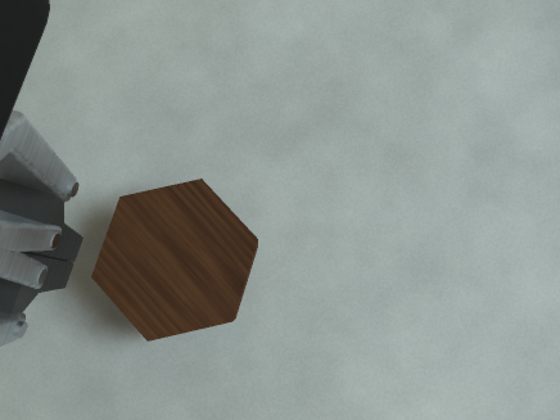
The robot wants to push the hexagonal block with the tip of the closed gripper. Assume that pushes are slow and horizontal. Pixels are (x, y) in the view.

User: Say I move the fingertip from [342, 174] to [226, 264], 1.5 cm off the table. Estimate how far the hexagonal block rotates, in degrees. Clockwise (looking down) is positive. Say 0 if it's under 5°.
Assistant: 29
